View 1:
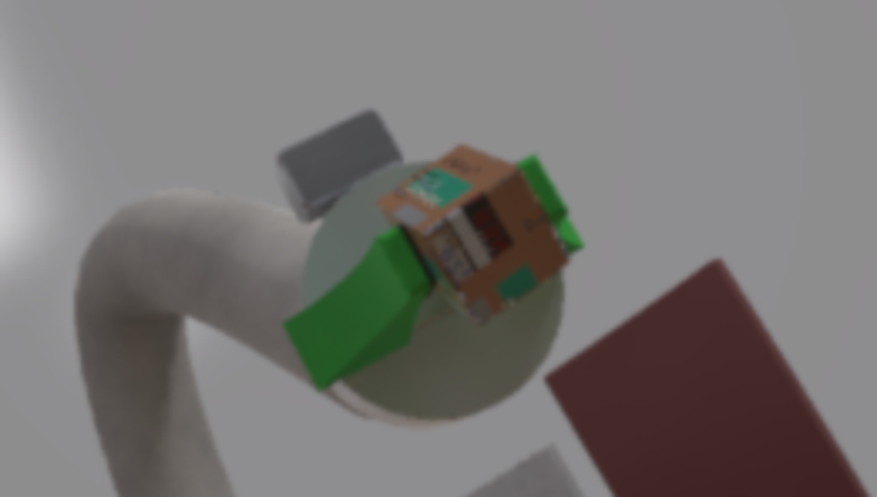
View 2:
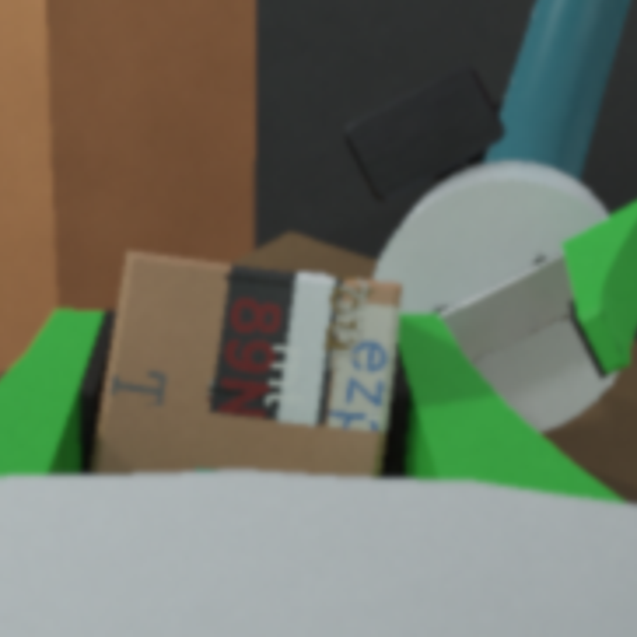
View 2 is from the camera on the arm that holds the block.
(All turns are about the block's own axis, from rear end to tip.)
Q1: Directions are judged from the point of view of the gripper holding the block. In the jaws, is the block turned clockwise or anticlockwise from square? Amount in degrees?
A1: clockwise, 7 deg
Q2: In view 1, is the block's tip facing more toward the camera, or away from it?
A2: toward
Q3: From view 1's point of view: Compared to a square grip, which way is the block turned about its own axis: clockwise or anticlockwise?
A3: anticlockwise
